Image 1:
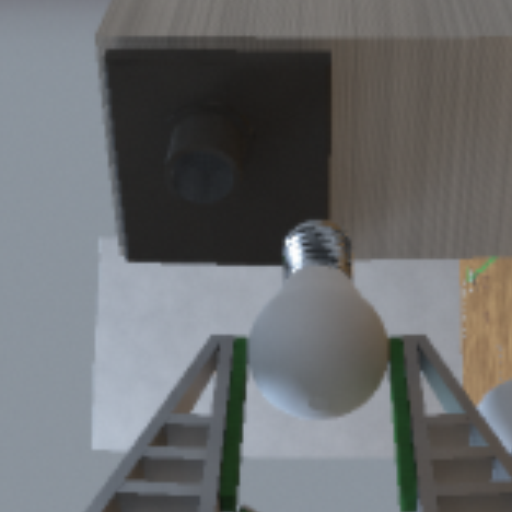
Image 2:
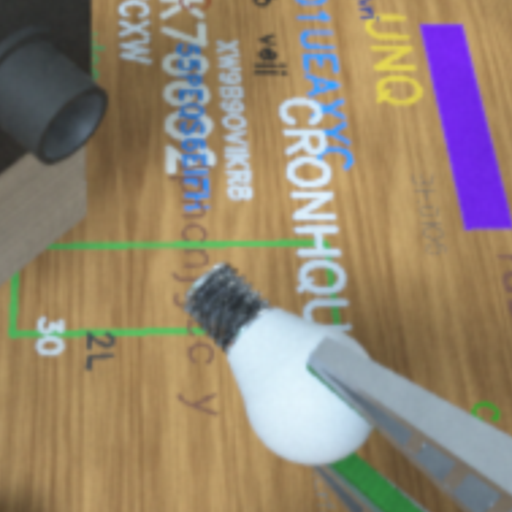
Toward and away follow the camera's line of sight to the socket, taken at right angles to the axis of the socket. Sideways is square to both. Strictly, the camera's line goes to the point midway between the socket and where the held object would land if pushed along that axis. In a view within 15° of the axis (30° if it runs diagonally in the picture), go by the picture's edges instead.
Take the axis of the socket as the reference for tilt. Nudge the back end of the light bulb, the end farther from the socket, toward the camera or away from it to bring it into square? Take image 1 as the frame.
Toward the camera
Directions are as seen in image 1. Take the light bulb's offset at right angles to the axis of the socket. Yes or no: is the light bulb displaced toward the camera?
Yes
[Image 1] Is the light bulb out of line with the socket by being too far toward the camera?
Yes
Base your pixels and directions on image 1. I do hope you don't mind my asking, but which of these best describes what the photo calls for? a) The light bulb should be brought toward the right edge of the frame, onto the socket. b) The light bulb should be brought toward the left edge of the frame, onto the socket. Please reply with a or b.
b
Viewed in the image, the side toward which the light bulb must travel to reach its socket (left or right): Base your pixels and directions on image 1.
Left
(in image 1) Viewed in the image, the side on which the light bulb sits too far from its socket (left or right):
Right
